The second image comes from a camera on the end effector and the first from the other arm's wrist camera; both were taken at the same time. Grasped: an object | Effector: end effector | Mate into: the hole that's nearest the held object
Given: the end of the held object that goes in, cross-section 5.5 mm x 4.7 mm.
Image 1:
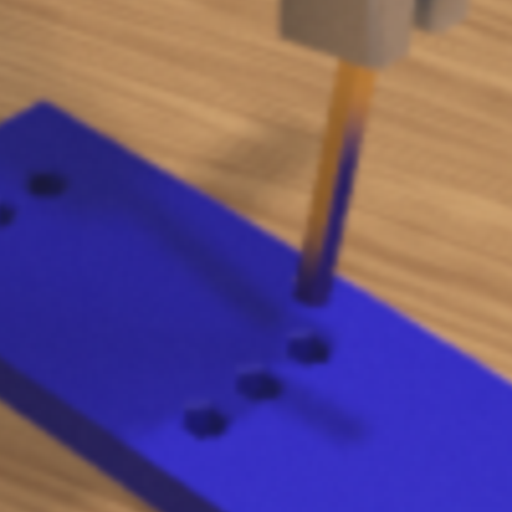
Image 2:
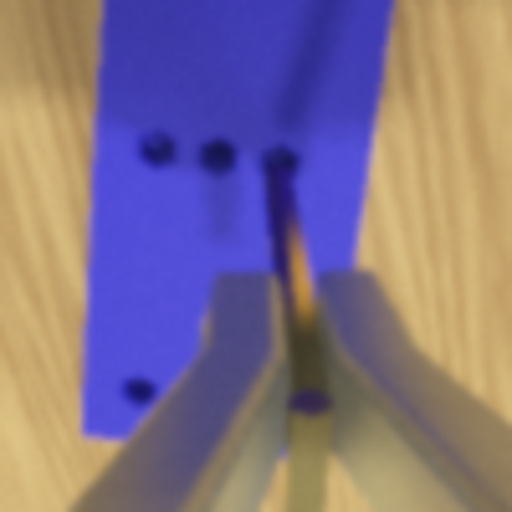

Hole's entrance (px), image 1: [308, 347]
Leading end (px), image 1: [310, 297]
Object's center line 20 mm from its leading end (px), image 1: [337, 167]
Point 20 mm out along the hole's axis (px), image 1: [325, 225]
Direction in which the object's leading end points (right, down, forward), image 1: [-0.07, 0.70, 0.71]
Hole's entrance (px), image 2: [279, 164]
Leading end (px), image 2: [277, 180]
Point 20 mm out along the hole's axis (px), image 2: [275, 217]
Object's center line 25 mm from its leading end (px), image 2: [287, 255]
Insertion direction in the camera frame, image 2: [0.09, -0.38, 0.92]
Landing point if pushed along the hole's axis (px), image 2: [279, 160]
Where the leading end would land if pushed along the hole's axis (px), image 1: [304, 345]

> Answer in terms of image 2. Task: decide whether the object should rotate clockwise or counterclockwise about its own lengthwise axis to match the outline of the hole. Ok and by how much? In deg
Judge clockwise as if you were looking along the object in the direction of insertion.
Unclear from this view: somewhere between 22° clockwise and 14° counterclockwise. A closer look or another angle would help.

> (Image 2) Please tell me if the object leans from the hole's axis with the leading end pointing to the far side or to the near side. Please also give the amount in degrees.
0°

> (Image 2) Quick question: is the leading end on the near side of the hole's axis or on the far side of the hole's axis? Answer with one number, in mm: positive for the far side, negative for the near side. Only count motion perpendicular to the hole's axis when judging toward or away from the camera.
-0.7
